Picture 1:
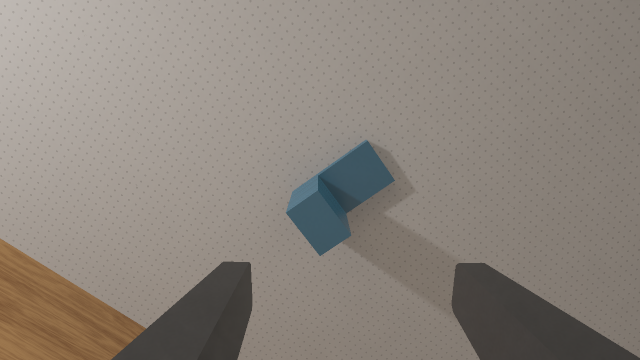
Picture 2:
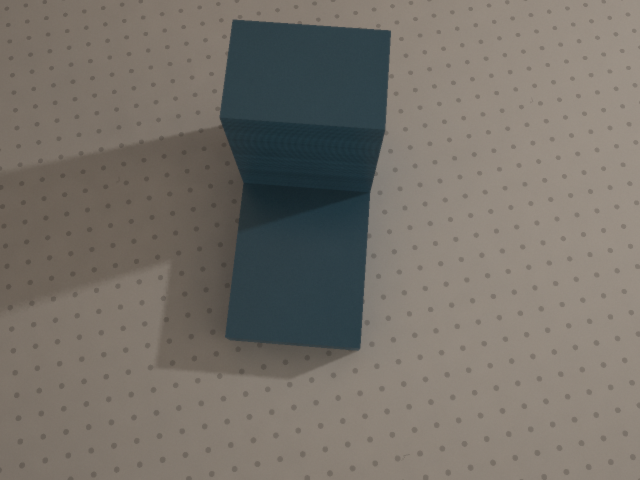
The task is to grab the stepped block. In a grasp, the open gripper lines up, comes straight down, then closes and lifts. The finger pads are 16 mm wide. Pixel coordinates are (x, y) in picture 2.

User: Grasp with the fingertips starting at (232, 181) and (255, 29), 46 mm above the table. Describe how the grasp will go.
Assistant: It's held firmly, and lifts cleanly.
